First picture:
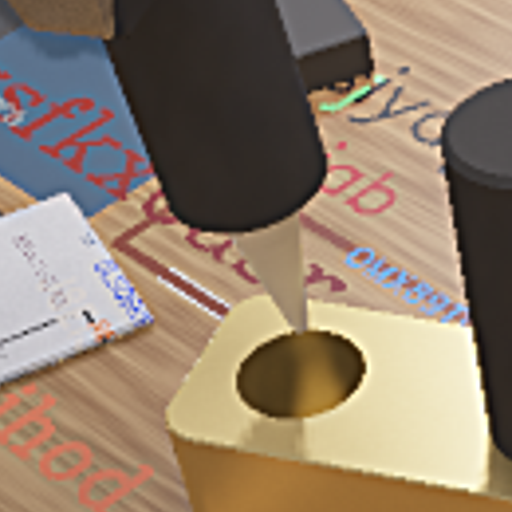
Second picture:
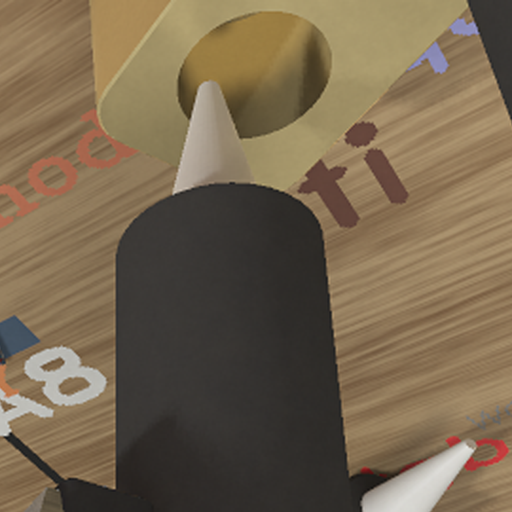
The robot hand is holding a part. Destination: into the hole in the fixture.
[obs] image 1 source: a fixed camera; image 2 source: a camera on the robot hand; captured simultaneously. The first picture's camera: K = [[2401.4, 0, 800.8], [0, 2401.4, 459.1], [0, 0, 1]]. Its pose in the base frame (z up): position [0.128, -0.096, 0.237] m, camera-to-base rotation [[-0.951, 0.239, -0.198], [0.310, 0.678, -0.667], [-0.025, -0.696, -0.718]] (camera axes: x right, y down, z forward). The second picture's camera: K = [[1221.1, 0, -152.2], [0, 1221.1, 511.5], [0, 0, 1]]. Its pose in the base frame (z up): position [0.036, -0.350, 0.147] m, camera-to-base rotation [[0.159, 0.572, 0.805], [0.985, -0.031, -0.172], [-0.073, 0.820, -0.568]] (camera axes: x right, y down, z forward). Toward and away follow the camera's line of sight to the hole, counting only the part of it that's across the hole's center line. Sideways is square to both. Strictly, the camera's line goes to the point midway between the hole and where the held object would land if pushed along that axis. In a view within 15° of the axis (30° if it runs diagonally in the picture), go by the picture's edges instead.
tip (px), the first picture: x=300, y=326
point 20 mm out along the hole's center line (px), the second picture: x=275, y=198
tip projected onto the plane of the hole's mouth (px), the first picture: x=305, y=344
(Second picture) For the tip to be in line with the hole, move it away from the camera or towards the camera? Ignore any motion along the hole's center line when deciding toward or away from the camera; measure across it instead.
away
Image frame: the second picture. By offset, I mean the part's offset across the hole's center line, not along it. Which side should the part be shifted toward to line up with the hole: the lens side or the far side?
the far side
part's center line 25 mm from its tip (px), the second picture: x=217, y=263
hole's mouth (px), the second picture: x=253, y=78
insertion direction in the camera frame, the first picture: [0.03, 0.70, 0.72]
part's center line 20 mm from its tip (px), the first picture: x=256, y=205
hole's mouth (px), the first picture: x=300, y=373
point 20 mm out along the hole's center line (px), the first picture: x=272, y=255
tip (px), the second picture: x=208, y=89
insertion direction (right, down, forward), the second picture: [0.07, -0.82, 0.57]
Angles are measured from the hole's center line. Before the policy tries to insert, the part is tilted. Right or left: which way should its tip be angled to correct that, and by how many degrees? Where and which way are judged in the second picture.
Left, 4 degrees
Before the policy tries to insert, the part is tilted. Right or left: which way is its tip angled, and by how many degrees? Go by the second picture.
Right, 4 degrees
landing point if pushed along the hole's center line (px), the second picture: x=206, y=71
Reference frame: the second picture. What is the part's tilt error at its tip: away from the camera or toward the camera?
The tip is off by 4° toward the camera.
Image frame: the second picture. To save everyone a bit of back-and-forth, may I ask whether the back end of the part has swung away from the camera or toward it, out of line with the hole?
Away
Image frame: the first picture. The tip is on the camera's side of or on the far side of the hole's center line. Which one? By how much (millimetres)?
5.2 mm to the far side
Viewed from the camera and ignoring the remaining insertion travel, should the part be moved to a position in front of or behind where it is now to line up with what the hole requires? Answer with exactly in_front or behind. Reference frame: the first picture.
in_front
